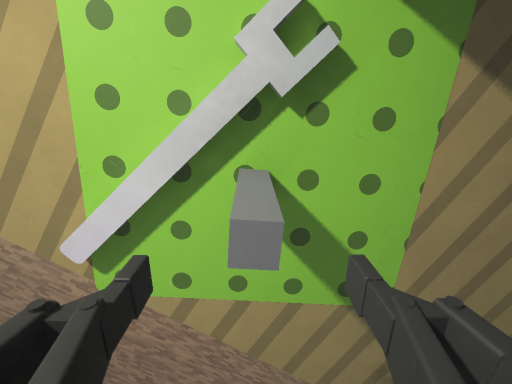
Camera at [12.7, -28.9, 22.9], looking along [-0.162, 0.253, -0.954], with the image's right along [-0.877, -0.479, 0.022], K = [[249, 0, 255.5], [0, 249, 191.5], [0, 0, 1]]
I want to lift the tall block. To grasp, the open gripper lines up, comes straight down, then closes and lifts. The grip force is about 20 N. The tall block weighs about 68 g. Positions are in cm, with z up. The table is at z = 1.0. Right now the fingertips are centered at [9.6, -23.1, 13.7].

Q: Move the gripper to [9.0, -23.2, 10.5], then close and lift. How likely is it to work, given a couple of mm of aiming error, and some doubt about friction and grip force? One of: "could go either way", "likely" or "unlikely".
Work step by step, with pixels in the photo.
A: Open fingertips: [183, 240] and [334, 240]
Their height above the table: 9.5 cm
Way in: clear.
The fingers overlap it by 1.7 cm from their tips.
Width at the pads: 2.6 cm
Once gripped, the pads press on it head-on.
Weight: about 68 g
Center of mass: [253, 205], 0.8 cm horizontally from the middle of where it's gripped
The pads can hold that.
Answer: likely
